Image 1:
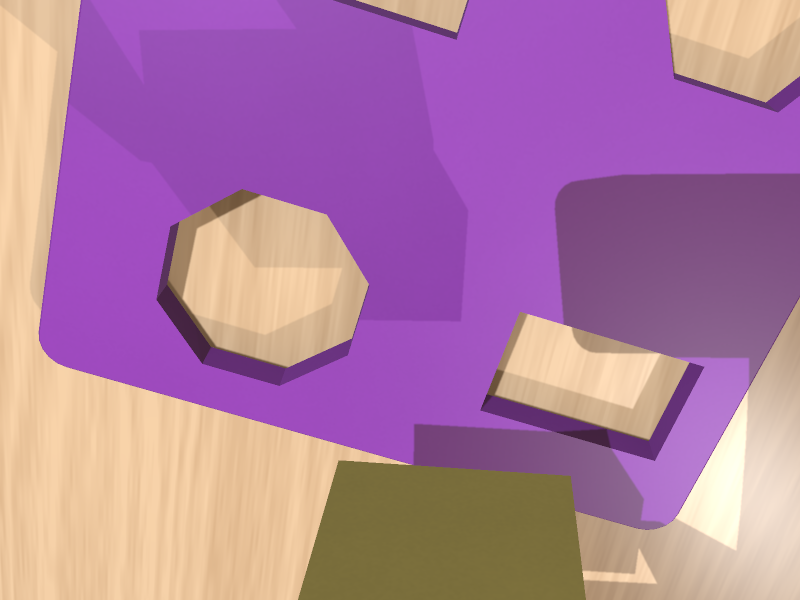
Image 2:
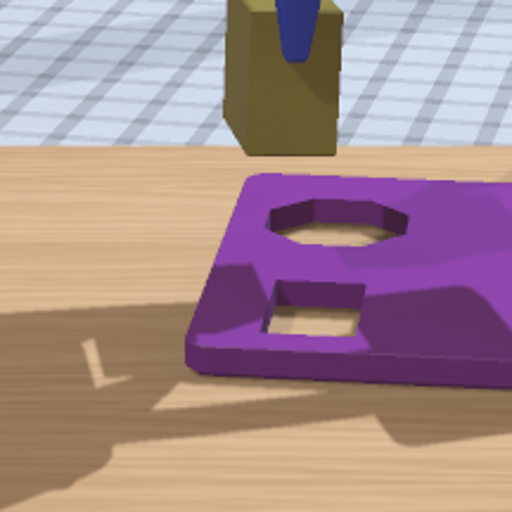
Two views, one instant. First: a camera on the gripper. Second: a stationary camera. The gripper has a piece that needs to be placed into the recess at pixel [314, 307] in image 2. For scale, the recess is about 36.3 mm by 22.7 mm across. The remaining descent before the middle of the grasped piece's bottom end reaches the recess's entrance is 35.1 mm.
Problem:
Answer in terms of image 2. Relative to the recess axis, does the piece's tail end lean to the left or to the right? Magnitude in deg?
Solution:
2° right

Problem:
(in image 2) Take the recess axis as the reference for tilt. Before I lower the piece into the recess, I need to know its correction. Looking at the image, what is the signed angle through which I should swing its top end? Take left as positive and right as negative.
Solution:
2°

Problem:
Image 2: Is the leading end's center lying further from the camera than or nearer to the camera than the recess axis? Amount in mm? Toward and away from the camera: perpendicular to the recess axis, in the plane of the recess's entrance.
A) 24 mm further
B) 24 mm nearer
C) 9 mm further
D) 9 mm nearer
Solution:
A

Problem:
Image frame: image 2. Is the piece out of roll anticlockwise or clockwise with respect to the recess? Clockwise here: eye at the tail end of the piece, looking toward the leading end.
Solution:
anticlockwise

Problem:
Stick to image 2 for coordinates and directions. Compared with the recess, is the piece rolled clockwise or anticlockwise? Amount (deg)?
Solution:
16° anticlockwise

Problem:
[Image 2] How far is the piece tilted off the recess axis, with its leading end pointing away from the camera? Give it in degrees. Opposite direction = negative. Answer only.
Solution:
-2

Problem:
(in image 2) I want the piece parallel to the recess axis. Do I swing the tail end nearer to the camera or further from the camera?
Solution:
nearer
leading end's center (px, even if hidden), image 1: [451, 523]
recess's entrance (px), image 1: [589, 389]
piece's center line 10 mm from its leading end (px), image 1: [447, 565]
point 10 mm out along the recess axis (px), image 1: [596, 418]
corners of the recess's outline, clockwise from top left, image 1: [519, 311], [704, 366], [654, 460], [480, 410]
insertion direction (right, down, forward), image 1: [0.06, -0.44, 0.90]
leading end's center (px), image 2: [278, 137]
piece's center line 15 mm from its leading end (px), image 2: [280, 77]
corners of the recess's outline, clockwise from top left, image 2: [275, 279], [366, 283], [355, 337], [259, 332]
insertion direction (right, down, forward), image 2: [-0.01, 0.92, 0.39]
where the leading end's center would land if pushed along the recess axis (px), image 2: [277, 272]
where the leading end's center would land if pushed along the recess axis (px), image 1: [454, 403]
